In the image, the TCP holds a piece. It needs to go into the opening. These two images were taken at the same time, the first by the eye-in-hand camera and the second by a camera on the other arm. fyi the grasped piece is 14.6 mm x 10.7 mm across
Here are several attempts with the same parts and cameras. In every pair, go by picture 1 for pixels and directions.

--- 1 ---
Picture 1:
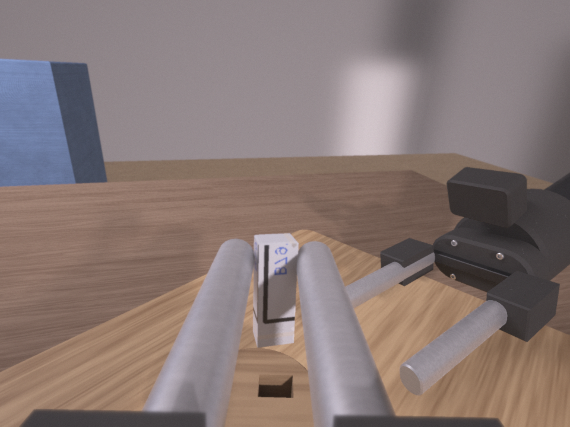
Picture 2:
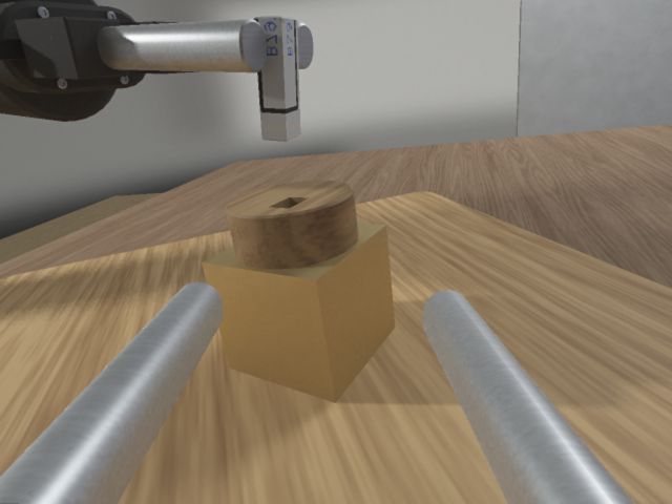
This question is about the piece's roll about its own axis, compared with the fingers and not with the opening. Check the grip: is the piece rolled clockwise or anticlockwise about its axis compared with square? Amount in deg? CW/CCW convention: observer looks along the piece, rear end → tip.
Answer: anticlockwise, 14 degrees
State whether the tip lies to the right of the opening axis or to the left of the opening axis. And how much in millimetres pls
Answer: left, 2.2 mm
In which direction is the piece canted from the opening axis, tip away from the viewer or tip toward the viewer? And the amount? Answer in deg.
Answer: toward, 9 degrees
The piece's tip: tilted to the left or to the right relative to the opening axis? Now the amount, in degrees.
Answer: right, 1 degree
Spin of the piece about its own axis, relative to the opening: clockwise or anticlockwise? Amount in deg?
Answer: anticlockwise, 14 degrees
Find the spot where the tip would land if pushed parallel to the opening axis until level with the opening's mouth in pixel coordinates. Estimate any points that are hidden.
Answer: (270, 385)

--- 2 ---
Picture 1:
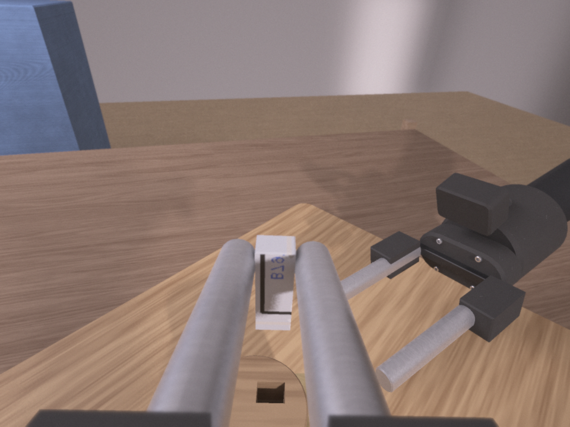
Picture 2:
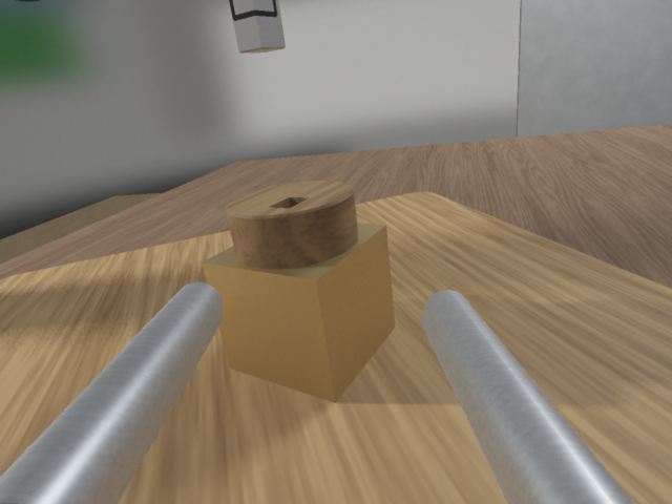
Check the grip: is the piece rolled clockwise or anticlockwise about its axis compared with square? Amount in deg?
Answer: 0 degrees
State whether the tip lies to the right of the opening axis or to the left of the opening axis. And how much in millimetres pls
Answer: 0.0 mm
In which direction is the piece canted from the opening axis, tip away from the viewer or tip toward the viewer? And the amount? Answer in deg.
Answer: 0 degrees
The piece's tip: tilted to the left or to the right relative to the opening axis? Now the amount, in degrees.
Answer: 0 degrees
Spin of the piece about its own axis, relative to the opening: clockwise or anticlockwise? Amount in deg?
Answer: 0 degrees
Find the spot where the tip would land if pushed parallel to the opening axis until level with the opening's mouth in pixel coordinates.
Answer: (270, 392)
